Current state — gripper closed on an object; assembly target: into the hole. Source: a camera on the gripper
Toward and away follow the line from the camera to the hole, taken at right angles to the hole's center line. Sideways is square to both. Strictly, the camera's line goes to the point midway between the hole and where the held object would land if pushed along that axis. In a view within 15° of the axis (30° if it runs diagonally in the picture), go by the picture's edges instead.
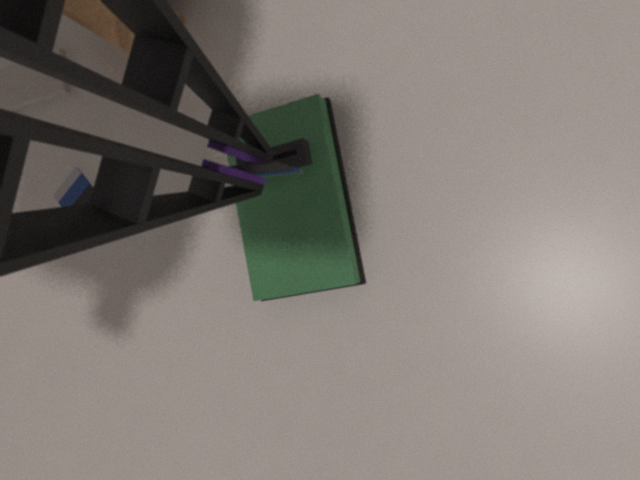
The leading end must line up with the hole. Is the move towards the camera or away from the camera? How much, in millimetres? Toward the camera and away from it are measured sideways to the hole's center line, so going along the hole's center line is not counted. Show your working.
Leading end at (276, 175), hole at (270, 158)
Gap along the axis ≈ 2.3 mm
Pushed straight in, it lands at (279, 176)
Its miss has a component of 14.7 px towards the camera
Scale that way ≈ 3.05 px/mm
Offset = 14.7 / 3.05 = 4.8 mm
Answer: away, 4.8 mm
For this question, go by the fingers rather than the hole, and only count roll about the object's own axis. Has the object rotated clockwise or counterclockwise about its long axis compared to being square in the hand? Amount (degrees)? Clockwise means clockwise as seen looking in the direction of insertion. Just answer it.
counterclockwise, 24 degrees
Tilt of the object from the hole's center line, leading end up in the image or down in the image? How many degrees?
up, 2 degrees
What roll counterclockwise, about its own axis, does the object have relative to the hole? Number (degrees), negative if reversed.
-7
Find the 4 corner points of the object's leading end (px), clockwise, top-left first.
(249, 176), (303, 170), (303, 173), (250, 179)
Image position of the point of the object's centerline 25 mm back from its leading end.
(242, 166)
